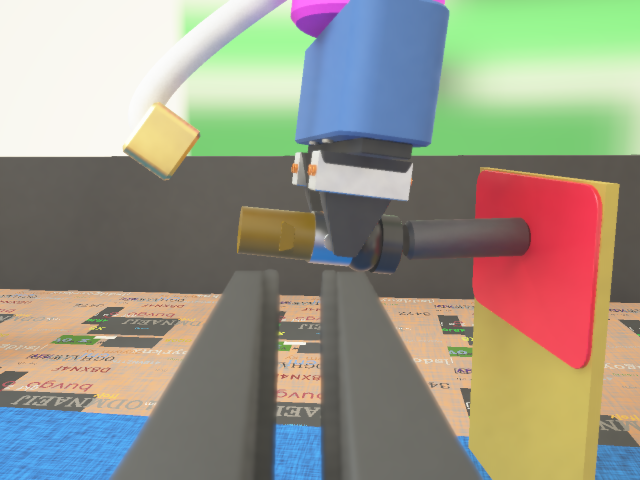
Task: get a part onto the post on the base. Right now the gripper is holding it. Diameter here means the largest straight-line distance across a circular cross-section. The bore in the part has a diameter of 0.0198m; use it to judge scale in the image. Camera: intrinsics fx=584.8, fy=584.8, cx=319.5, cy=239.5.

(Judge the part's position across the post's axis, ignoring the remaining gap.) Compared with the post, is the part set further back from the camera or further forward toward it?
Further back

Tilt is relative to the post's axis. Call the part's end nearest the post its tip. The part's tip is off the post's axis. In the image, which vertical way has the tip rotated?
Down

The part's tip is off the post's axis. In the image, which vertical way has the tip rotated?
Down

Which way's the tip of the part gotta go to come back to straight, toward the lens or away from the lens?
Toward
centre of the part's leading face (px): (393, 245)
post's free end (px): (405, 240)
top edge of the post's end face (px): (404, 224)
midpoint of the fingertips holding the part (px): (336, 250)
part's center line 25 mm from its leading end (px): (345, 240)
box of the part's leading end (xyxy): [384, 216, 403, 274]
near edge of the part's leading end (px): (403, 245)
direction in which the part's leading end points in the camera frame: [0.98, 0.10, 0.20]
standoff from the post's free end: 0.49 cm
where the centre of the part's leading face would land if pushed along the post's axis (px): (402, 244)
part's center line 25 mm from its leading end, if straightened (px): (344, 246)
